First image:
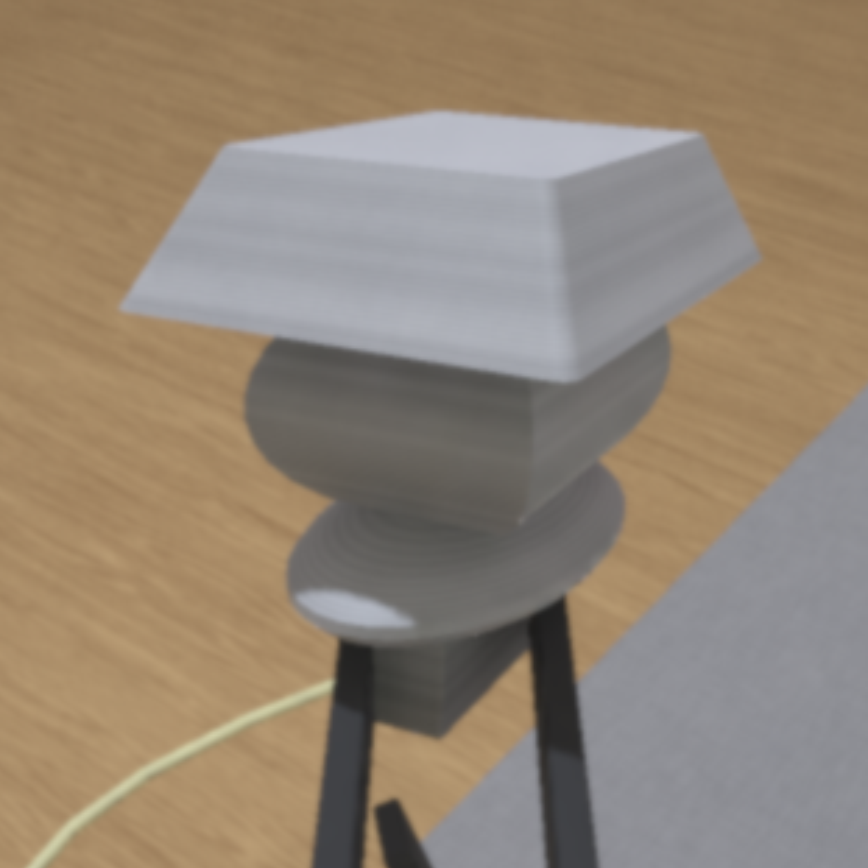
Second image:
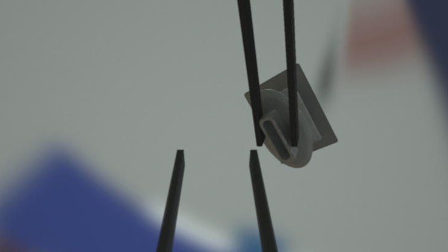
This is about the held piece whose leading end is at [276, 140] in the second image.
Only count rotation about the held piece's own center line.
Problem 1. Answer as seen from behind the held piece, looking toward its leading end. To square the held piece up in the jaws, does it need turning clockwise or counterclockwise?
counterclockwise
